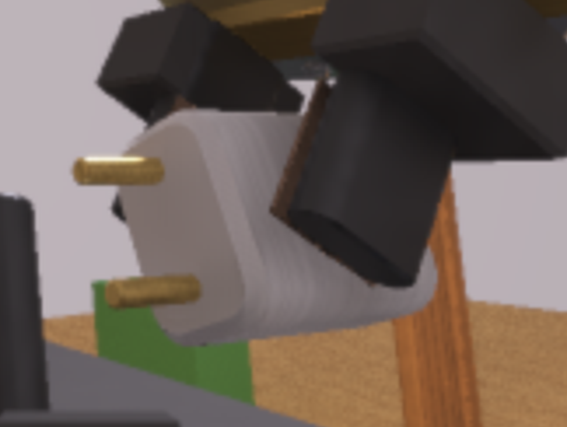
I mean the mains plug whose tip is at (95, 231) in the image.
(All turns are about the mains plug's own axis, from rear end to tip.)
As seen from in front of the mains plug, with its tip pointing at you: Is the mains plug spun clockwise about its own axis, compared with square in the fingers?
no
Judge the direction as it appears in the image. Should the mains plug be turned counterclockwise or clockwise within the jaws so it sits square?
clockwise
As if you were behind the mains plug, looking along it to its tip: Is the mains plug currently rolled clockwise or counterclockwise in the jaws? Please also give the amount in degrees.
20° clockwise
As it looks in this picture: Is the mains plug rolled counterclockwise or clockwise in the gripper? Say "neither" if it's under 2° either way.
counterclockwise
